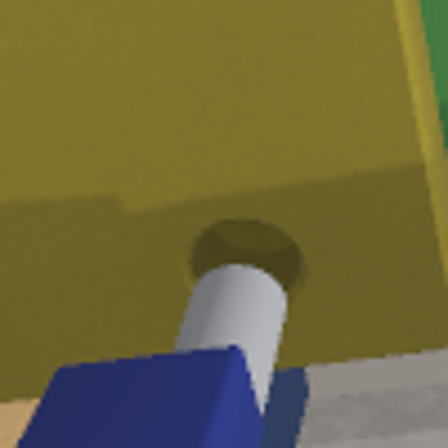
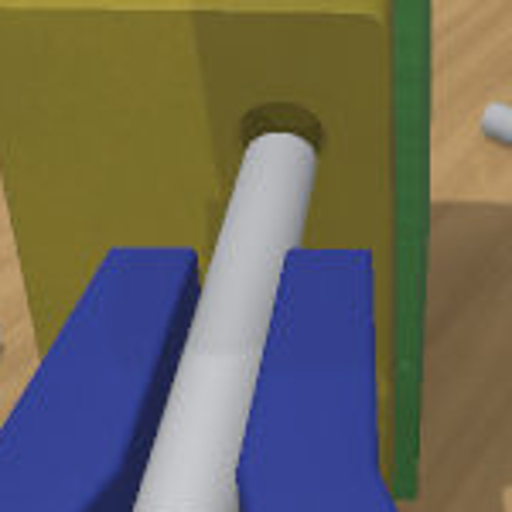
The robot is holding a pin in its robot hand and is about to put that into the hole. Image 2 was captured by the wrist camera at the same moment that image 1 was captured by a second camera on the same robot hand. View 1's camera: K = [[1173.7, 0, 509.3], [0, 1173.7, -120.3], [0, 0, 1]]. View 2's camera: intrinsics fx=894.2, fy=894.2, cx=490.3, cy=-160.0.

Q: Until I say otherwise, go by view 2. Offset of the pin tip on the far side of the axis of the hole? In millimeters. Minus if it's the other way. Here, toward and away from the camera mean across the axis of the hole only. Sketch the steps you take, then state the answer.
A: View 2: leading end at (280, 161), hole at (280, 140)
View 1: leading end at (239, 302), hole at (244, 268)
Let g be the gap along the axis, d the offset away from view 2's camera, and s the offset to the right in view 2
s ≈ 0.5 mm
In view 2 it looks 1.9 mm out along the axis: 0.66 g + 0.75 d = 1.9
In view 1 it looks 0.3 mm across the axis (right is positive): -0.99 d + 0.16 s = 0.3
Solving: g = 3.1 mm, d = -0.2 mm
Answer: -0.2
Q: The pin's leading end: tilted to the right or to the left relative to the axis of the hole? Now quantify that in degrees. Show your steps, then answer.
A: Leading end at (280, 161)
30 mm back along its center line: (196, 486)
If it were straight, that would be at (193, 483)
The difference has a component of 3.1 px to the right
At about 15.43 px/mm, that's 3.1 / 15.43 = 0.2 mm
Its back end leans asin(0.2 / 30) = 0° that way
Answer: 0 degrees
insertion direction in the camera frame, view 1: [-0.03, -0.37, 0.93]
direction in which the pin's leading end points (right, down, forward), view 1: [-0.02, -0.38, 0.93]
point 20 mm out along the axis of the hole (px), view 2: (232, 312)
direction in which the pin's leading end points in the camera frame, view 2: [-0.03, -0.38, 0.92]
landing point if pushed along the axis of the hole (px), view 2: (286, 139)
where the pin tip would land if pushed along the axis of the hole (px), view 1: (246, 274)
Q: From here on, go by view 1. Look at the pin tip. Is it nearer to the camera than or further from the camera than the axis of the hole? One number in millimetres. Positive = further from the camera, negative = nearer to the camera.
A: 0.5
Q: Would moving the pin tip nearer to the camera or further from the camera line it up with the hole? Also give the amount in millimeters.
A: nearer, 0.5 mm
